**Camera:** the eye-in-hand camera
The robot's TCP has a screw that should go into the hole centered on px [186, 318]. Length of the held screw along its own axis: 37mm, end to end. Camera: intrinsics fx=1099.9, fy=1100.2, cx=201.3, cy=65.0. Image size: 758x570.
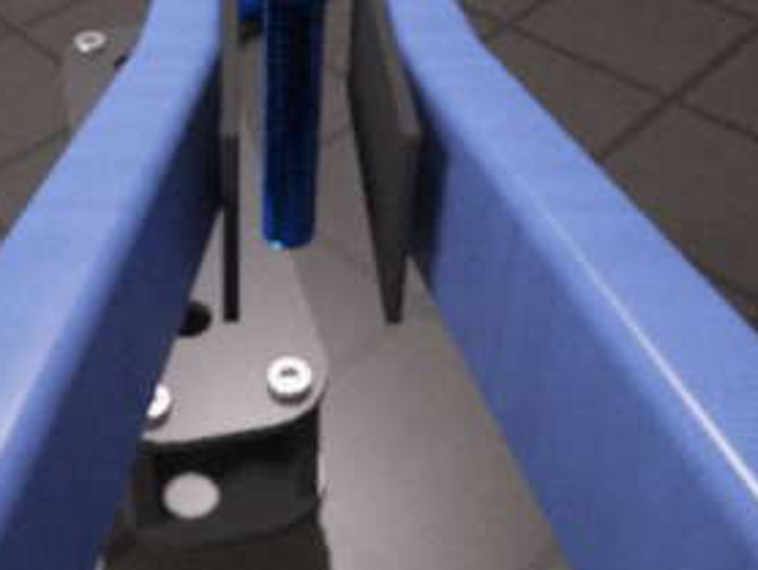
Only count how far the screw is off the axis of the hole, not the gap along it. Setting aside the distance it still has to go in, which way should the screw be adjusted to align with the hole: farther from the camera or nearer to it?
Farther
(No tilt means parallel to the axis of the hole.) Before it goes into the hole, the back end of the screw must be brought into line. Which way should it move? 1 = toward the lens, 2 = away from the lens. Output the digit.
1
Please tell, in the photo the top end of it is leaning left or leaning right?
right
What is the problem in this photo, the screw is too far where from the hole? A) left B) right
B
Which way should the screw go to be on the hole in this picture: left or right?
left
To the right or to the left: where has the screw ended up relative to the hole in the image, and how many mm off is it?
To the right, 12.6 mm
